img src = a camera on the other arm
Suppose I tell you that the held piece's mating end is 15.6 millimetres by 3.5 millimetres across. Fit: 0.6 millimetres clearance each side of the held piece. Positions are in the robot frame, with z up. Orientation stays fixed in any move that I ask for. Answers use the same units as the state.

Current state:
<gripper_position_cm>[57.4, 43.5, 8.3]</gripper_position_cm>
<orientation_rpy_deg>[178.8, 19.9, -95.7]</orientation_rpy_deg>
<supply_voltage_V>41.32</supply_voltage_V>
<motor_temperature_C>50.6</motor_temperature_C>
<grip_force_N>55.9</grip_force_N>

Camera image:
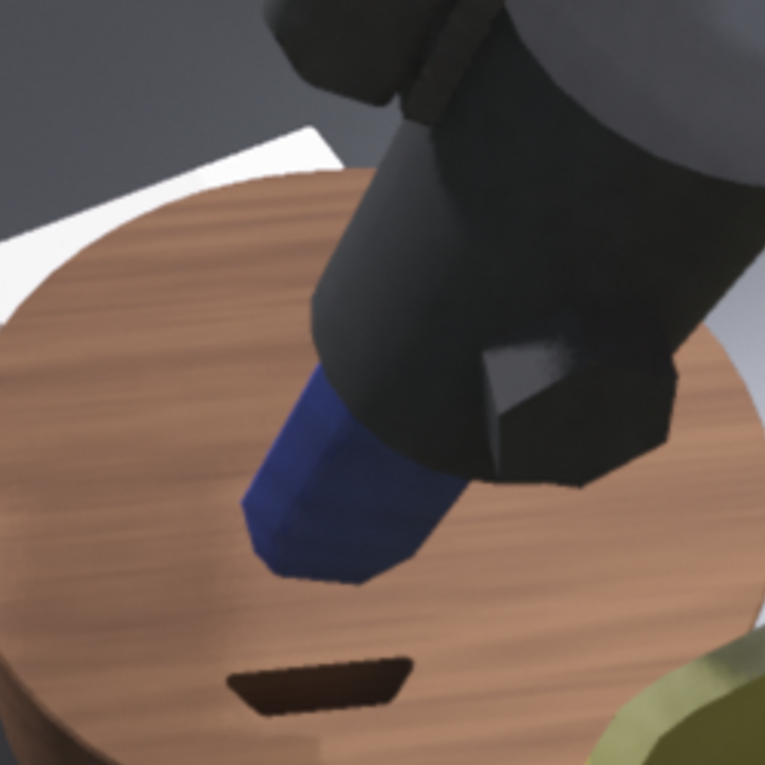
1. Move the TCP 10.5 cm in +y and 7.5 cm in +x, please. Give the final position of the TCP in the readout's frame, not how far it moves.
[64.9, 54.0, 8.3]
